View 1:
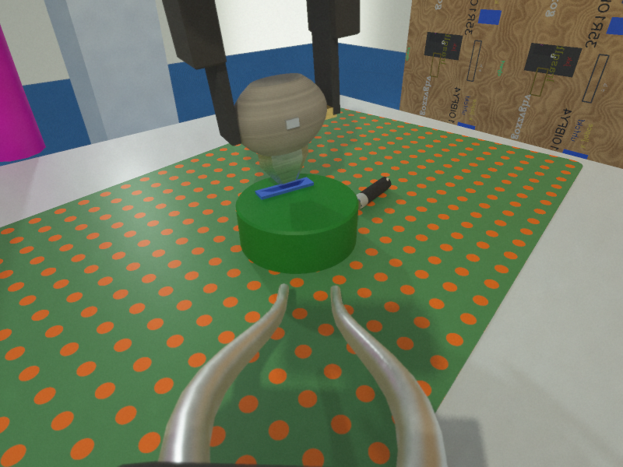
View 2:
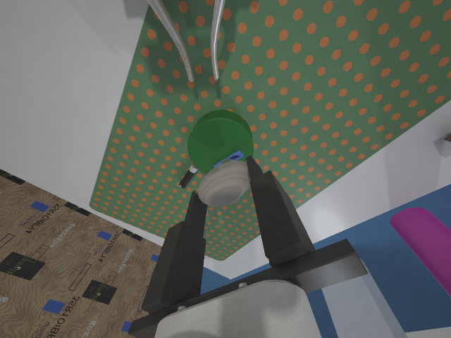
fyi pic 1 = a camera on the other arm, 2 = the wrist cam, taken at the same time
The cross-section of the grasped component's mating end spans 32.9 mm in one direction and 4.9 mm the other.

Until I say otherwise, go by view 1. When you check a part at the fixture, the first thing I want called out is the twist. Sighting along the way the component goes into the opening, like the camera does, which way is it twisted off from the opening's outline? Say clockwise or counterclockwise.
clockwise

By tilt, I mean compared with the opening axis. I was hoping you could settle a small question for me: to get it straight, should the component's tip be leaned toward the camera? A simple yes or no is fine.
Yes

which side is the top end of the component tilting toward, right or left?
left

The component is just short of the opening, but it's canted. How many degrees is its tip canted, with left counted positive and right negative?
-4°

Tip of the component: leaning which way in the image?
Right

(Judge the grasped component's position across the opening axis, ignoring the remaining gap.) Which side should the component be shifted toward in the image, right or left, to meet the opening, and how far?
Left, 2.6 mm

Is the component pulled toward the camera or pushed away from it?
pulled

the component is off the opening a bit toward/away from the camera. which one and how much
toward, 4.6 mm

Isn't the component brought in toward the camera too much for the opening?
Yes
